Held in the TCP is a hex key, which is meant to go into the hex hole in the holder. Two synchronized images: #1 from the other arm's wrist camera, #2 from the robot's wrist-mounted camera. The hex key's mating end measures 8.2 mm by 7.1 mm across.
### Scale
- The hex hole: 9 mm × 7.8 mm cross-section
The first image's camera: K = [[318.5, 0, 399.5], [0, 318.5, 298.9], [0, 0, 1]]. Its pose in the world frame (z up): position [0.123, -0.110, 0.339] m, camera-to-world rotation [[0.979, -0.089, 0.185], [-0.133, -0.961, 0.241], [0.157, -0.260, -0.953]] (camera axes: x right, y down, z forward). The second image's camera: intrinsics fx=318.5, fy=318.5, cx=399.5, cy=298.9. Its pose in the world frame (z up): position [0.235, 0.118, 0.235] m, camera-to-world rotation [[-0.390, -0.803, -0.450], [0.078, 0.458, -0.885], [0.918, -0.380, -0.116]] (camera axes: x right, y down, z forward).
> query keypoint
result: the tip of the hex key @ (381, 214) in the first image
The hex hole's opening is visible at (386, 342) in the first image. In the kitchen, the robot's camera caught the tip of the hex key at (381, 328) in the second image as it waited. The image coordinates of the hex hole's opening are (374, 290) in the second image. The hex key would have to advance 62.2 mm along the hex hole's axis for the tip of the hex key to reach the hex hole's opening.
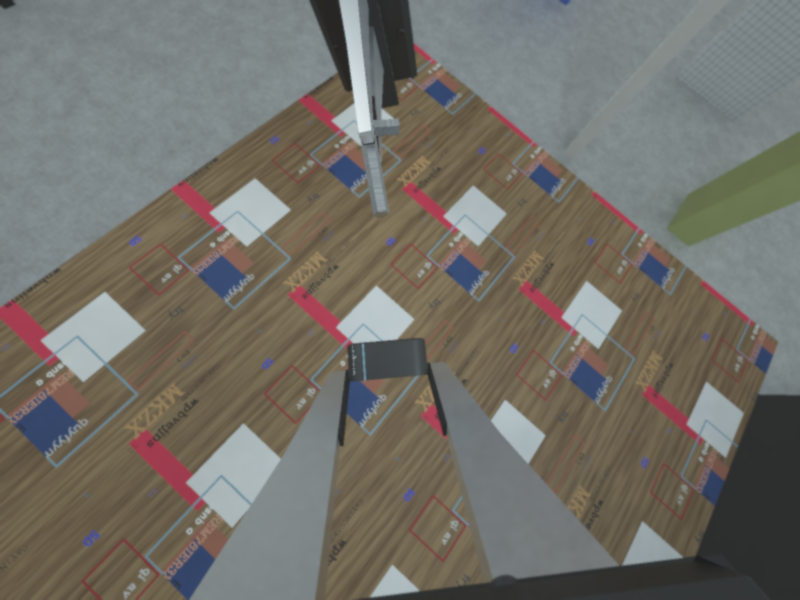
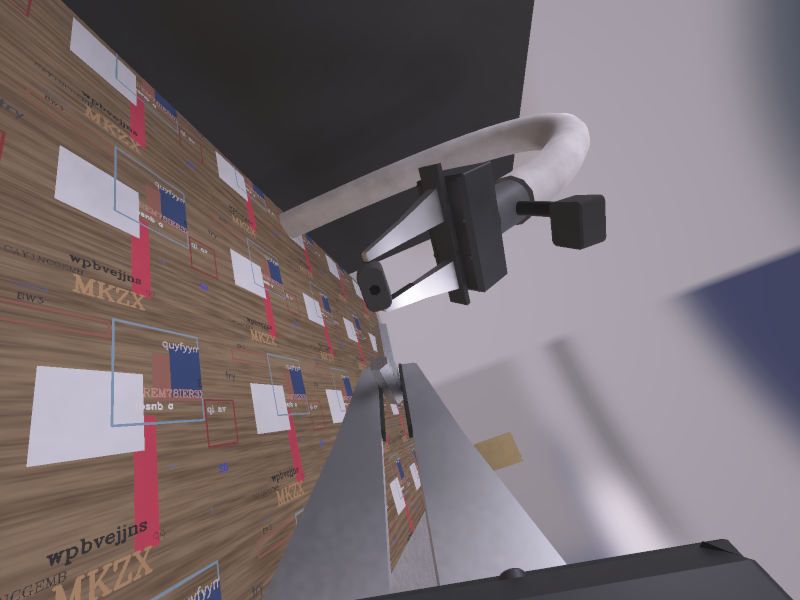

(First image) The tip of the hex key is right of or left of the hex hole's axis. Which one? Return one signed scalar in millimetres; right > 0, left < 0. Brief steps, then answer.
Leading end at (381, 214), hex hole at (386, 342)
Gap along the axis ≈ 62.2 mm
Pushed straight in, it lands at (391, 341)
Its miss has a component of 5.3 px right
Scale that way ≈ 2.2 px/mm
Offset = 5.3 / 2.2 = 2.4 mm
Answer: 2.4
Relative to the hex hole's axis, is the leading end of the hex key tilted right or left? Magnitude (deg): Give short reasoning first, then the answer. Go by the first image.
Leading end at (381, 214)
30 mm back along its center line: (372, 160)
If it were straight, that would be at (377, 160)
The difference has a component of 5.1 px left
At about 1.96 px/mm, that's 5.1 / 1.96 = 2.6 mm
Its back end leans asin(2.6 / 30) = 5° that way, so its leading end points right
Answer: Right, 5°
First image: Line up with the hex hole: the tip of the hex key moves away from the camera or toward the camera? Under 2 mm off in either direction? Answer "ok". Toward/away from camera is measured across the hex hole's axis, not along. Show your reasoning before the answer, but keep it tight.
The first image: leading end at (381, 214), hex hole at (386, 342)
The second image: leading end at (381, 328), hex hole at (374, 290)
Let g be the gap along the axis, d the offset away from the first image's camera, and s the offset to the right in the first image
s ≈ 2.4 mm
In the first image it looks 62.2 mm out along the axis: 1.0 g - 0.08 d = 62.2
In the second image it looks 1.9 mm across the axis (right is positive): -0.97 d - 0.24 s = 1.9
Solving: g = 62.0 mm, d = -2.6 mm
Answer: Away
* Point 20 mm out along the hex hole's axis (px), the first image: (383, 299)
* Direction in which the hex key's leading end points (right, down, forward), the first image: [0.17, 0.97, -0.17]
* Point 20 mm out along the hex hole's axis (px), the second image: (375, 301)
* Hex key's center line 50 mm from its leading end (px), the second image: (394, 394)
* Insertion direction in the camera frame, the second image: [-0.10, -0.41, 0.91]
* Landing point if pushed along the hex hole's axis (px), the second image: (377, 286)
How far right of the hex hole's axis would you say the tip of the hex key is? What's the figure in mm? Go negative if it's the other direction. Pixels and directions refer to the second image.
1.9
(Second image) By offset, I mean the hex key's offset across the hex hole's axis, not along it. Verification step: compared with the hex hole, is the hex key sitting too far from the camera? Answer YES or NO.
NO
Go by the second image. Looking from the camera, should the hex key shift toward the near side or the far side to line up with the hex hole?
Far side
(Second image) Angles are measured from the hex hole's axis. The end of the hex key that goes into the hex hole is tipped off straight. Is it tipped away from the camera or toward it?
toward
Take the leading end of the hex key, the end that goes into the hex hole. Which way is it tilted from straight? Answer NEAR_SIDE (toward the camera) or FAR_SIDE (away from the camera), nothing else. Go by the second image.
NEAR_SIDE
